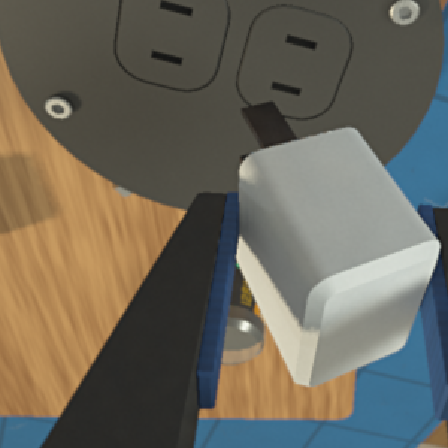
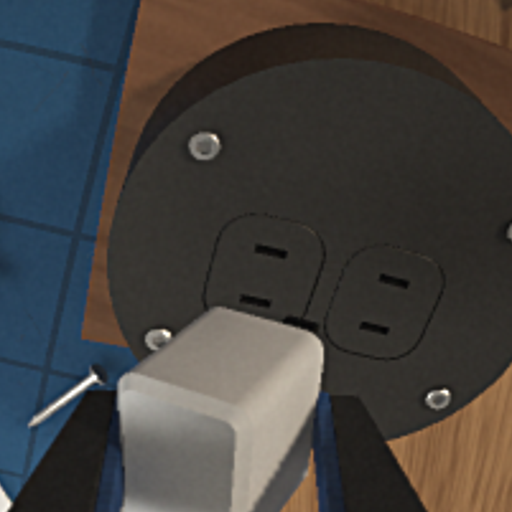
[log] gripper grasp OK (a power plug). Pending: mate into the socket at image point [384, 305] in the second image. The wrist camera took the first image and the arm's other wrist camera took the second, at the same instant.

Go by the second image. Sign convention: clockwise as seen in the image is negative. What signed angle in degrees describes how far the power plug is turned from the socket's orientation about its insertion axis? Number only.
12
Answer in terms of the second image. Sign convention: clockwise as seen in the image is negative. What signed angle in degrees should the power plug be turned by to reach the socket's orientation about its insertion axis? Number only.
-12
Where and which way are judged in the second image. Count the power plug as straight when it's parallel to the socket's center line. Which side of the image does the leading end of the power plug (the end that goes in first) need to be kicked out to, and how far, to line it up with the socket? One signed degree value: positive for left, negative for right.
24°
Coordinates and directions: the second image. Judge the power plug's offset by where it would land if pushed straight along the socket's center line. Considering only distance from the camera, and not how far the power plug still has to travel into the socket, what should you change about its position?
Move it farther from the camera
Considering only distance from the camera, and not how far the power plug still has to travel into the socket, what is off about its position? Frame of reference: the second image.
It is too close to the camera
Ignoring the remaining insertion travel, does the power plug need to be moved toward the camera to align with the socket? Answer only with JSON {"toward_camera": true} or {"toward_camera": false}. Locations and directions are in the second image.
{"toward_camera": false}
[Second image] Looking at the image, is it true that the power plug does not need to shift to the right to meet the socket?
No
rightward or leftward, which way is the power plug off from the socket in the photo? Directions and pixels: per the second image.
leftward
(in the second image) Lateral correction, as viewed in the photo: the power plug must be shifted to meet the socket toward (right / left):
Right
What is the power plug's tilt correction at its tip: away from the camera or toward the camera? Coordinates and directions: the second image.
The tip needs 14° toward the camera.
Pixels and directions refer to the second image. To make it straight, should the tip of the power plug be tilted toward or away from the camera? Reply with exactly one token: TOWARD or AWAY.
TOWARD
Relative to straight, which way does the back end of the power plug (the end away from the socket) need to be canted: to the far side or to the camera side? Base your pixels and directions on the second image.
Far side
